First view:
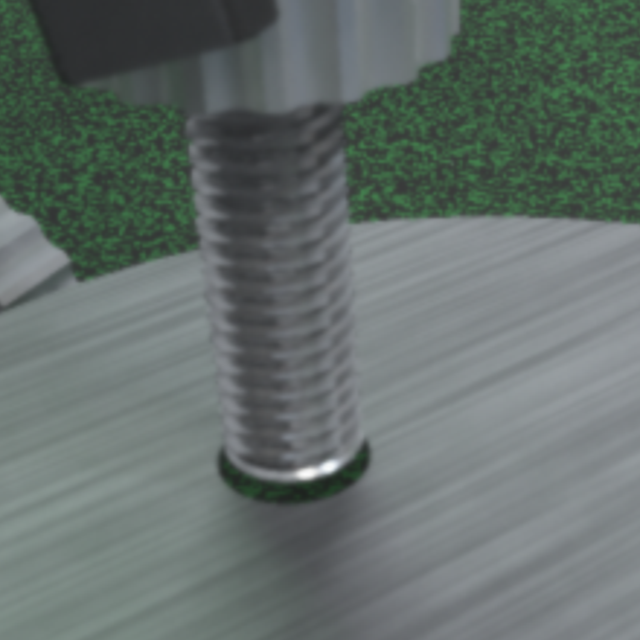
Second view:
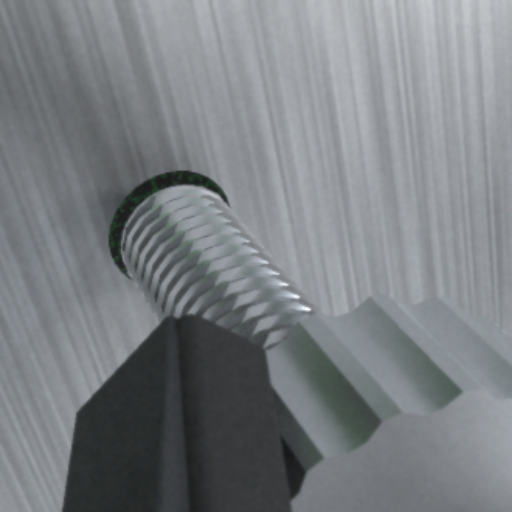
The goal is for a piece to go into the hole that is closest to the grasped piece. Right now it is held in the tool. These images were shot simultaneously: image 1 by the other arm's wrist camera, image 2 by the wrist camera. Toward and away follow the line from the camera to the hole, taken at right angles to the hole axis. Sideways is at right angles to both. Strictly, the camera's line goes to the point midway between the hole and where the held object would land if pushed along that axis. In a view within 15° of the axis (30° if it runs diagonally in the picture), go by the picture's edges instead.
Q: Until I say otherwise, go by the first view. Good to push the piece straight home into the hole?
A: Yes. It's lined up and straight, so push it straight in.
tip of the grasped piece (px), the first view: (293, 443)
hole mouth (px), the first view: (294, 457)
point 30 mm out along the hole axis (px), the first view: (272, 219)
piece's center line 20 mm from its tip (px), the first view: (279, 288)
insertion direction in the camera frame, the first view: [0.00, 0.78, 0.62]
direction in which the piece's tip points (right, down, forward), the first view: [-0.01, 0.78, 0.62]
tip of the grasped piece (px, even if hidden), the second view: (174, 236)
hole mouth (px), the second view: (170, 230)
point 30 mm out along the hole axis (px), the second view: (263, 354)
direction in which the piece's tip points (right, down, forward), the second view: [-0.29, -0.51, 0.81]
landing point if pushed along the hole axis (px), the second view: (170, 229)
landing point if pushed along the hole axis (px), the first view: (294, 456)
